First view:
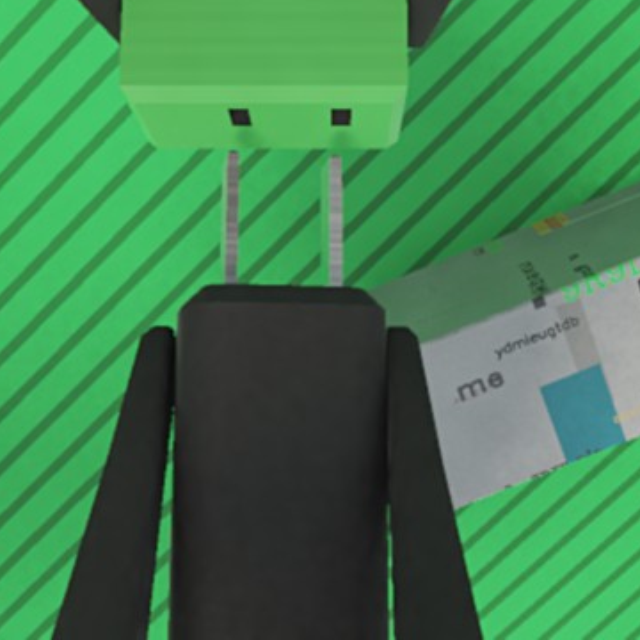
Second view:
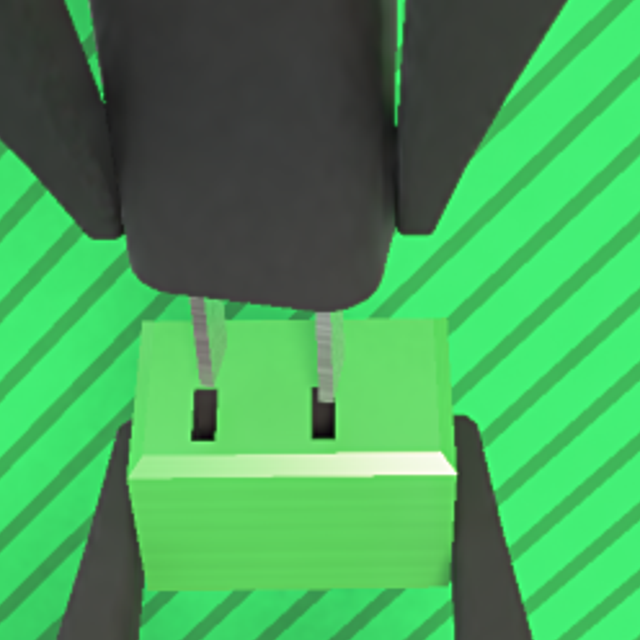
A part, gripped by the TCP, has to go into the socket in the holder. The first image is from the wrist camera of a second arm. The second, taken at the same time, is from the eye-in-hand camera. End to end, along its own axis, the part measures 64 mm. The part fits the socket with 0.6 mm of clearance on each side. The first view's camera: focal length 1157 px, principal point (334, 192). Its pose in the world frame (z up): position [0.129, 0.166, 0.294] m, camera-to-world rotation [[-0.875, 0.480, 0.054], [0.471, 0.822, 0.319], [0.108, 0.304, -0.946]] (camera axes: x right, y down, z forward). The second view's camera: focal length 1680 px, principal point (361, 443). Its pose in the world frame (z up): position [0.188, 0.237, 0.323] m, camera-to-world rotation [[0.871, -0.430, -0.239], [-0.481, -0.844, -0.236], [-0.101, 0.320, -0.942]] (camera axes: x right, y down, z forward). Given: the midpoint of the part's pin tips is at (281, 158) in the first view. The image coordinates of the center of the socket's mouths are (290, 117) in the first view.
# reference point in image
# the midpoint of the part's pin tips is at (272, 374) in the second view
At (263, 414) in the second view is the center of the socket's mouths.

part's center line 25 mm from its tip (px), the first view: (279, 358)
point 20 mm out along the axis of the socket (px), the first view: (289, 274)
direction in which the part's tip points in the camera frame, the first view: [0.00, -0.97, 0.23]
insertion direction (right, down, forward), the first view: [0.00, -0.97, 0.25]
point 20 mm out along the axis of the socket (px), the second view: (253, 282)
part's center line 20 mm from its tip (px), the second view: (263, 234)
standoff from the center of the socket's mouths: 5.0 mm
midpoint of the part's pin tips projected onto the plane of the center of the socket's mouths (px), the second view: (275, 405)
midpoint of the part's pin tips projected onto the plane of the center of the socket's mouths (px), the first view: (281, 120)
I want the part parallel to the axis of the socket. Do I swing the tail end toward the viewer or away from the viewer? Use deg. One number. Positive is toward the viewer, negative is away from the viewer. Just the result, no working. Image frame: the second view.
+1
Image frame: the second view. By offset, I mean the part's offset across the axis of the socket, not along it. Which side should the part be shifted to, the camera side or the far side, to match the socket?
The camera side, 1.0 mm.
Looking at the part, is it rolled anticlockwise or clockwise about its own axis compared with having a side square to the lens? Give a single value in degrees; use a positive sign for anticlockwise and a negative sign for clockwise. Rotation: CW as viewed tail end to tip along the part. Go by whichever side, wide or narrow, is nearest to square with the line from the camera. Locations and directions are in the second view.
-15
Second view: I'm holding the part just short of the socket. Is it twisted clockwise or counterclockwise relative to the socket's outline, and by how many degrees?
Clockwise, 11 degrees.
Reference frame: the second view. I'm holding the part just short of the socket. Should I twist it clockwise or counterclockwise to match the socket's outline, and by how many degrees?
Counterclockwise, 11 degrees.
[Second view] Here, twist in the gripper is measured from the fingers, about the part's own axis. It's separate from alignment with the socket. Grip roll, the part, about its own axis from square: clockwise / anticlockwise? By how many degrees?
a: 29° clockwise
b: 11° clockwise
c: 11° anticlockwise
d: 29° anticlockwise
b
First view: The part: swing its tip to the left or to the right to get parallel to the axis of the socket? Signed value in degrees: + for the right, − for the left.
0
